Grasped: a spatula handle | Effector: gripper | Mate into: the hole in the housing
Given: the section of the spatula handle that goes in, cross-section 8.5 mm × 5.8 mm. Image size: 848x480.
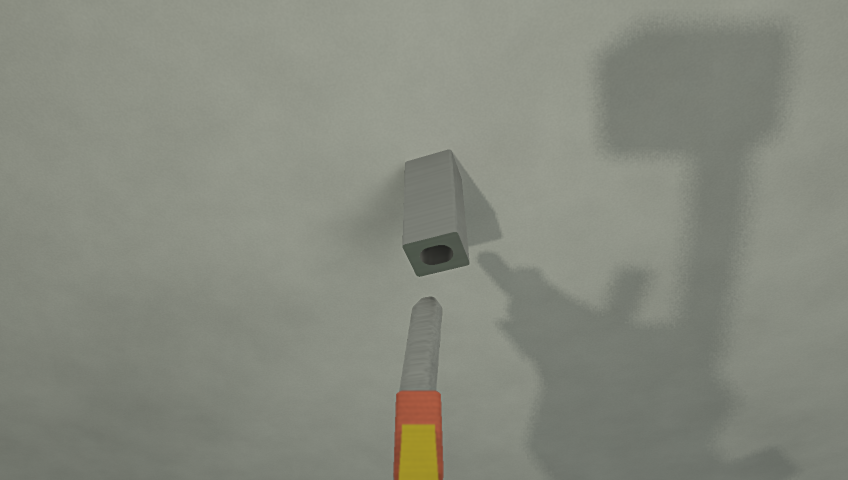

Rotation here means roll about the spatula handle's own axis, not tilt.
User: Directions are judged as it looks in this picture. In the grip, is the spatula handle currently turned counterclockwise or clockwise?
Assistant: Counterclockwise
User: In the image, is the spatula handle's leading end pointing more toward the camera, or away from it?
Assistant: Away
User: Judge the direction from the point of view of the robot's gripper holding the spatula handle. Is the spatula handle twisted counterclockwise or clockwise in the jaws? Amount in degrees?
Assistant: 15° counterclockwise
